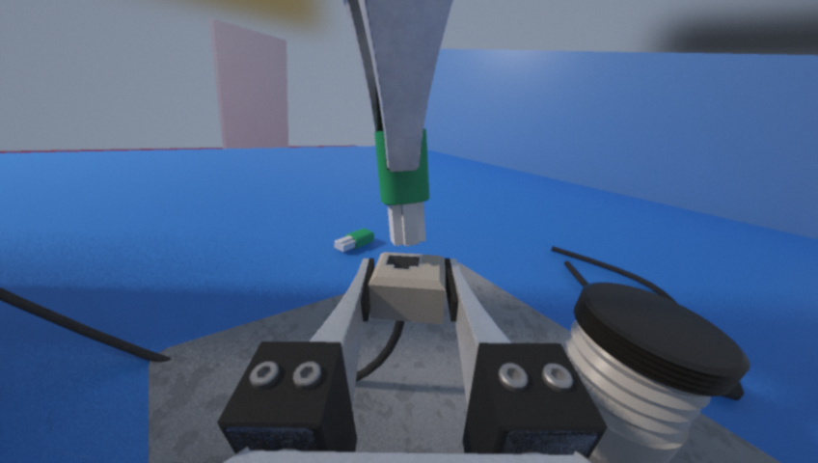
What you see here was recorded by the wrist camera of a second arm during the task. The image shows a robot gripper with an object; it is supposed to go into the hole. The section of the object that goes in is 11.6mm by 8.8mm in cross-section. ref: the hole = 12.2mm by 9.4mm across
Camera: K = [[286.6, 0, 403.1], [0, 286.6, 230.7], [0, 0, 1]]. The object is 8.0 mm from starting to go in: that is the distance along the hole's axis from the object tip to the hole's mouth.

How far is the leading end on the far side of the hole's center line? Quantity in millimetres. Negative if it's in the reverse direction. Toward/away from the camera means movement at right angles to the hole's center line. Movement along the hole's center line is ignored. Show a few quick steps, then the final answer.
Leading end at (407, 241), hole at (403, 260)
Gap along the axis ≈ 8.0 mm
Pushed straight in, it lands at (407, 259)
Its miss has a component of 1.0 px away from the camera
Scale that way ≈ 1.32 px/mm
Offset = 1.0 / 1.32 = 0.8 mm
Answer: 0.8
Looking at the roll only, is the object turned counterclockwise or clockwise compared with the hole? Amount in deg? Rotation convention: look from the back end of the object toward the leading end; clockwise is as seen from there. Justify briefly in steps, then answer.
Across its leading end, its midline runs from (392, 243) to (422, 238)
Matched to the hole, that would run from (392, 241) to (423, 240)
So it's rolled about 23° counterclockwise
Answer: 23° counterclockwise
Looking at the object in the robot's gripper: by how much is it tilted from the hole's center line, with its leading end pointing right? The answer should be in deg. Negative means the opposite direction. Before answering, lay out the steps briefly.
Leading end at (407, 241)
20 mm back along its center line: (404, 187)
If it were straight, that would be at (408, 188)
The difference has a component of 4.1 px left
At about 2.88 px/mm, that's 4.1 / 2.88 = 1.4 mm
Its back end leans asin(1.4 / 20) = 4° that way, so its leading end points right
Answer: 4
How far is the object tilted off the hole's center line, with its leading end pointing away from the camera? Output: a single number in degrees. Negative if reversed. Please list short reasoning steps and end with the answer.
Leading end at (407, 241)
20 mm back along its center line: (404, 187)
If it were straight, that would be at (408, 188)
The difference has a component of 2.2 px away from the camera
At about 0.78 px/mm, that's 2.2 / 0.78 = 2.8 mm
Its back end leans asin(2.8 / 20) = 8° that way, so its leading end points toward the camera
Answer: -8
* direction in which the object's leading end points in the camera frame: [0.07, 0.96, 0.28]
